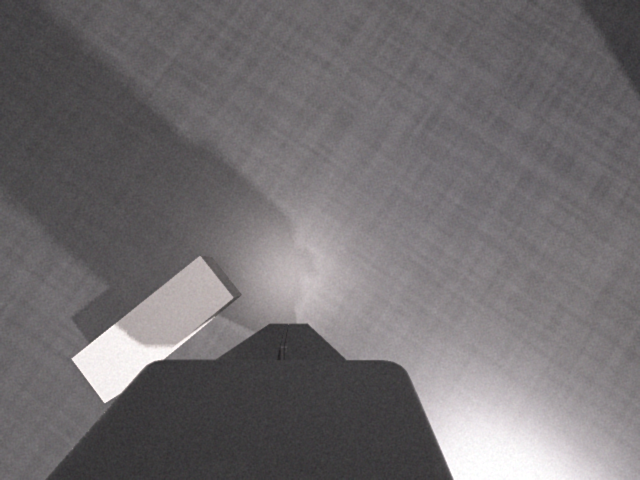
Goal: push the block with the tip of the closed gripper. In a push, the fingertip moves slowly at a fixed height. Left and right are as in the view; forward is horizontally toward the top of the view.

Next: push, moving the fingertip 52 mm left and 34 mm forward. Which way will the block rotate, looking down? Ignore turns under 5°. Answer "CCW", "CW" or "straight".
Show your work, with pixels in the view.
The push goes from [289, 336] to [183, 266].
In the view, it goes mostly left.
The center of mass is at [162, 324].
The push's line passes above the center of mass.
Pushing left, above the center of mass, turns it counterclockwise.
Answer: CCW

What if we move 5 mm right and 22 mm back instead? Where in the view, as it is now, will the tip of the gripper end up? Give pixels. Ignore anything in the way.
[299, 382]

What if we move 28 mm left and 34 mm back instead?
[229, 409]
